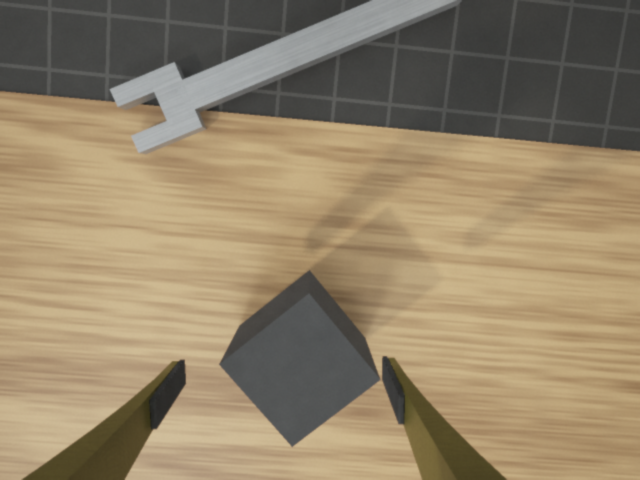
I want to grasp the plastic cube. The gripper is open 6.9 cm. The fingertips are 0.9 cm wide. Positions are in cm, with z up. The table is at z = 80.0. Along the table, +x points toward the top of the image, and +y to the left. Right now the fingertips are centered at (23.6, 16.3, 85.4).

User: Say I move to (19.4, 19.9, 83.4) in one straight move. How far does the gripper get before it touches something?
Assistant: About 3.1 cm
